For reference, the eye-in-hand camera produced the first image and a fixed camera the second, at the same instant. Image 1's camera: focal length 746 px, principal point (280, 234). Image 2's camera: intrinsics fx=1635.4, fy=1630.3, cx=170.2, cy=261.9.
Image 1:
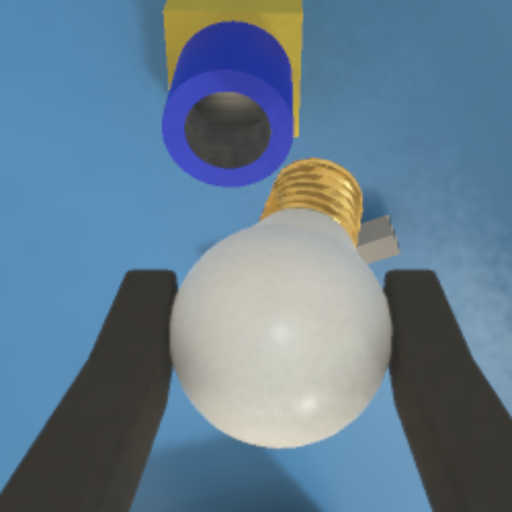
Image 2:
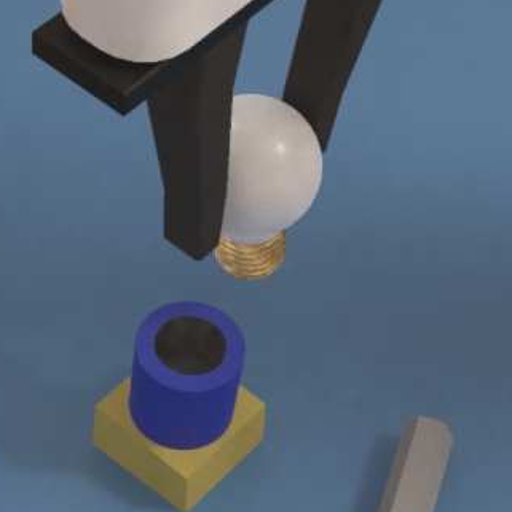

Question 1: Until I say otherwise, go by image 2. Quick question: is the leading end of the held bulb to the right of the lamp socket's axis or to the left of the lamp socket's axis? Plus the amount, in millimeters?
Right, 10.3 mm
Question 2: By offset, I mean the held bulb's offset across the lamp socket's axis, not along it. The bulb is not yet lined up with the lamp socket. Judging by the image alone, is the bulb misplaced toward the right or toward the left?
Toward the right
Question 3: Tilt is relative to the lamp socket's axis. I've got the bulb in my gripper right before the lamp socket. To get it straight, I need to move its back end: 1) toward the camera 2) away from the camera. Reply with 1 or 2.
2
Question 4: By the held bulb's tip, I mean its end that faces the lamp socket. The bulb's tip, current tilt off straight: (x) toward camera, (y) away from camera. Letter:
y
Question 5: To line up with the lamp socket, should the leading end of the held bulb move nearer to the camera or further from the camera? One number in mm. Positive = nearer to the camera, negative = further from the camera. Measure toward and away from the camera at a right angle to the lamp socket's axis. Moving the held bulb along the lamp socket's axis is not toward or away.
+14.2
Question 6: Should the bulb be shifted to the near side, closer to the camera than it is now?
Yes
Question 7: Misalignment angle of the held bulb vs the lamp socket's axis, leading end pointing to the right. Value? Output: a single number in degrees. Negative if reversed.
+6
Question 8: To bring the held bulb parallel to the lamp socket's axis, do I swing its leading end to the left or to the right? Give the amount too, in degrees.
Left, 6°
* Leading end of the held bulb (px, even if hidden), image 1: (317, 196)
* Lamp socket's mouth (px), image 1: (227, 131)
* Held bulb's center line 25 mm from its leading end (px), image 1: (294, 283)
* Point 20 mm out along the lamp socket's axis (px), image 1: (221, 183)
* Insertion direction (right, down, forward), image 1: [0.00, -0.59, 0.81]
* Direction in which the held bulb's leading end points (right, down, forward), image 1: [0.18, -0.58, 0.80]
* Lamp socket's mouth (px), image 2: (190, 345)
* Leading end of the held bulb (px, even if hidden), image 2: (250, 250)
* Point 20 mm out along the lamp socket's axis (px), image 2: (198, 296)
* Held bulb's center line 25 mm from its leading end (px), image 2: (250, 194)
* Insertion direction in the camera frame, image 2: [-0.08, 0.62, 0.78]
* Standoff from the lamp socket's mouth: 22.3 mm
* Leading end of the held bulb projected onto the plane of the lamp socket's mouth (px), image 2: (239, 306)
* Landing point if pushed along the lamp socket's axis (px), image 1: (313, 136)
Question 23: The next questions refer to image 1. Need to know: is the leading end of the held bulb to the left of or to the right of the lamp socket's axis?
Right
